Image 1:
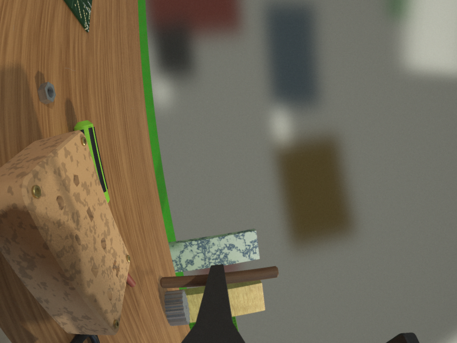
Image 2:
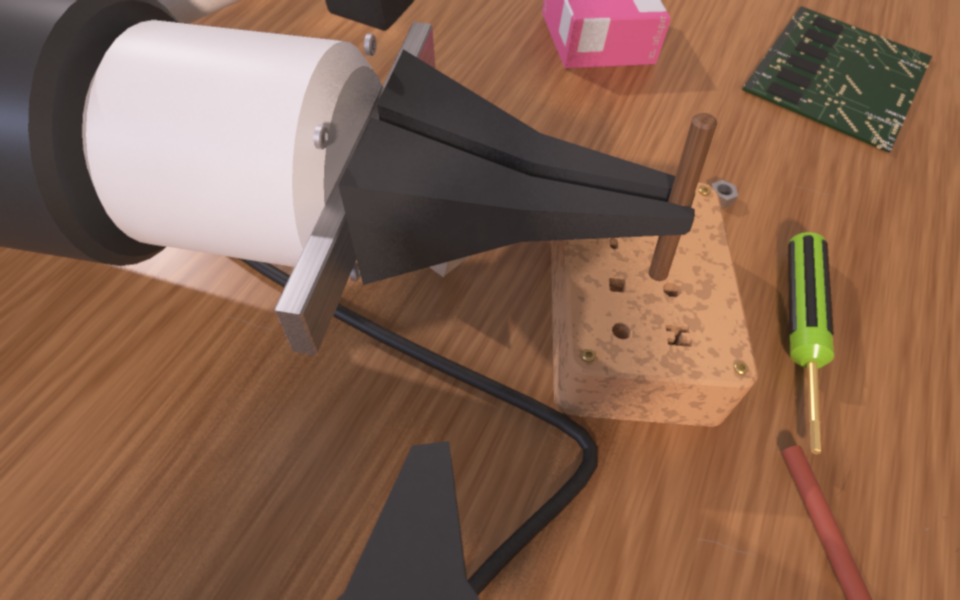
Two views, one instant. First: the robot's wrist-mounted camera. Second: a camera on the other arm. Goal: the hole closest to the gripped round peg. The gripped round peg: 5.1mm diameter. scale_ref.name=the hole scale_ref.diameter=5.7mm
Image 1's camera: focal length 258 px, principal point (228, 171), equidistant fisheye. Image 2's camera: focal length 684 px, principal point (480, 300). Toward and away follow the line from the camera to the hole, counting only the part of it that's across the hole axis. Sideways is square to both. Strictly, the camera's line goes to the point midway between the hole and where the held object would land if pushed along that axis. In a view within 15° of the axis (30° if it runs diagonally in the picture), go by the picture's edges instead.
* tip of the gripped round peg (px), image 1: (161, 282)
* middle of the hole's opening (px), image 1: (110, 294)
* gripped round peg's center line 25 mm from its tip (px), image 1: (217, 279)
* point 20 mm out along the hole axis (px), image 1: (151, 291)
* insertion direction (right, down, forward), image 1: [-0.98, 0.15, -0.08]
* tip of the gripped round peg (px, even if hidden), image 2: (657, 275)
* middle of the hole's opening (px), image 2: (621, 331)
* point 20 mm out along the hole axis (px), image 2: (639, 290)
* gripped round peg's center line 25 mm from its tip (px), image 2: (678, 208)
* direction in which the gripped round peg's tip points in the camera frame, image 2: [0.02, 0.60, 0.80]
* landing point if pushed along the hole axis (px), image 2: (633, 328)
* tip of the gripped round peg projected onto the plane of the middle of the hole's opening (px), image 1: (110, 286)
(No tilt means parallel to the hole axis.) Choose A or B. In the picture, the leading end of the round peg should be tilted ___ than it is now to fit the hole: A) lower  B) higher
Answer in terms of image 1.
A
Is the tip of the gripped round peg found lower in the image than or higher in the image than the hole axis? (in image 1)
higher
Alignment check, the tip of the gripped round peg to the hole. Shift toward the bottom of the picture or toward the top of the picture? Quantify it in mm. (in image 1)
4 mm down
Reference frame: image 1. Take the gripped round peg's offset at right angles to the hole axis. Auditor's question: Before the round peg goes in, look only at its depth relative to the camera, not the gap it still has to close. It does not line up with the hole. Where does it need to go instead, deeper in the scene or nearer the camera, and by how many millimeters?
Nearer the camera, 1 mm
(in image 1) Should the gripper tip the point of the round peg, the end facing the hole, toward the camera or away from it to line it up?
Toward the camera
